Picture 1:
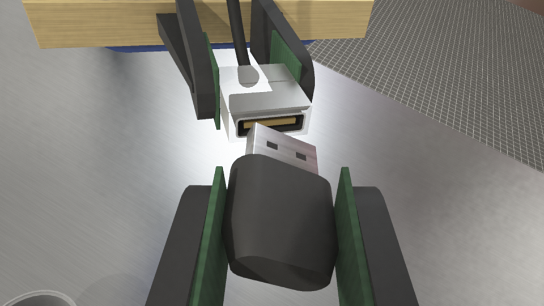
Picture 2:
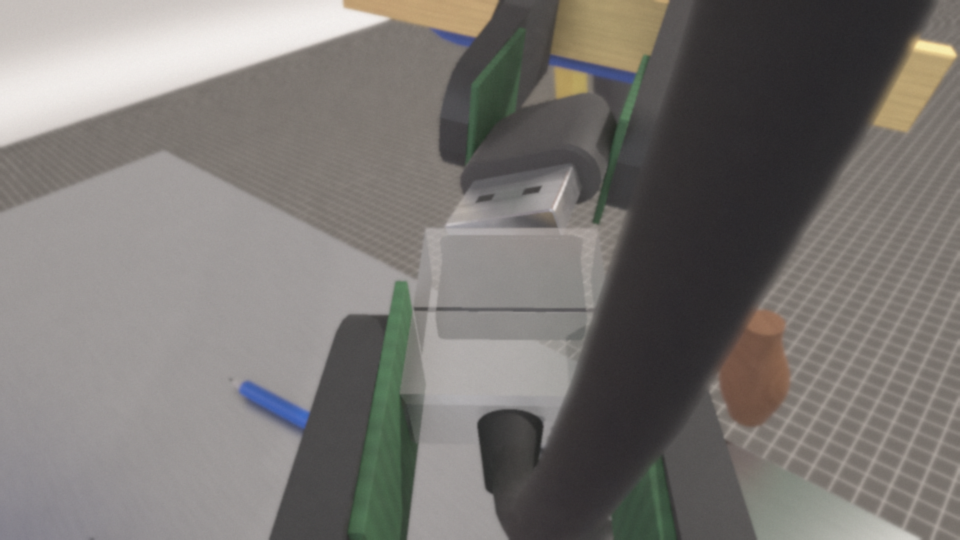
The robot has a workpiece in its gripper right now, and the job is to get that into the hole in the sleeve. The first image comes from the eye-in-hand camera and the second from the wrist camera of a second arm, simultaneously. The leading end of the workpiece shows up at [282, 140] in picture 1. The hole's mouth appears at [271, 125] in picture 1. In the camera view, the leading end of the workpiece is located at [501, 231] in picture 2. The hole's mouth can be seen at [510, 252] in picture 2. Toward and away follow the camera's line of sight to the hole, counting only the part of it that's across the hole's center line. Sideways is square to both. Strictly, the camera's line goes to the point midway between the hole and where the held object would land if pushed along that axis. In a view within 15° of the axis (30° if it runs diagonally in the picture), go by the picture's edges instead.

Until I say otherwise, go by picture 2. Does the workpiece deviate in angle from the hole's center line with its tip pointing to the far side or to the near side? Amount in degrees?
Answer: near side, 5 degrees
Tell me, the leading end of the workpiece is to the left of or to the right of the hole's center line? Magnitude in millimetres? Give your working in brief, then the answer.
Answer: Tip at [501, 231], hole at [510, 252]
Gap along the axis ≈ 5.0 mm
Pushed straight in, it lands at [500, 258]
Its miss has a component of 10.2 px left
Scale that way ≈ 8.01 px/mm
Offset = 10.2 / 8.01 = 1.3 mm
So: left, 1.3 mm
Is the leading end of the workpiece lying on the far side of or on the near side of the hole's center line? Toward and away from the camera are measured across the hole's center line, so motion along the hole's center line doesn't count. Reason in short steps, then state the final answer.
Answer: Picture 2: tip at [501, 231], hole at [510, 252]
Picture 1: tip at [282, 140], hole at [271, 125]
Let g be the gap along the axis, d the offset away from picture 2's camera, and s the offset to the right in picture 2
s ≈ -1.3 mm
In picture 2 it looks 2.7 mm out along the axis: 0.69 g - 0.72 d - 0.01 s = 2.7
In picture 1 it looks 4.3 mm out along the axis: 0.63 g + 0.71 d - 0.32 s = 4.3
Solving: g = 5.0 mm, d = 1.0 mm
So: far side
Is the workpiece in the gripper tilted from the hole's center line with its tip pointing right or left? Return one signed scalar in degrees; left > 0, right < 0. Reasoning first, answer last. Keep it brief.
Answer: Tip at [501, 231]
30 mm back along its center line: [556, 127]
If it were straight, that would be at [503, 111]
The difference has a component of 52.7 px right
At about 5.99 px/mm, that's 52.7 / 5.99 = 8.8 mm
Its back end leans asin(8.8 / 30) = 17° that way, so its tip points left
So: 17
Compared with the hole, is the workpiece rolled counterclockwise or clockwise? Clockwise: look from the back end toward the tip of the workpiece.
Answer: clockwise
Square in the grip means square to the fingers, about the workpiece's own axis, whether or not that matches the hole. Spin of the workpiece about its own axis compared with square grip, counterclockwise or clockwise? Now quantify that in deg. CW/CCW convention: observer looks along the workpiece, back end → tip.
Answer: clockwise, 28 degrees
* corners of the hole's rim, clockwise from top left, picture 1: [237, 120], [304, 113], [301, 129], [237, 136]
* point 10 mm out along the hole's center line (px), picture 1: [283, 151]
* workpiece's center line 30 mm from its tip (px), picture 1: [281, 260]
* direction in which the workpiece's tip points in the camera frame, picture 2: [-0.33, 0.63, -0.71]
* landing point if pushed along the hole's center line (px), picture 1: [276, 128]
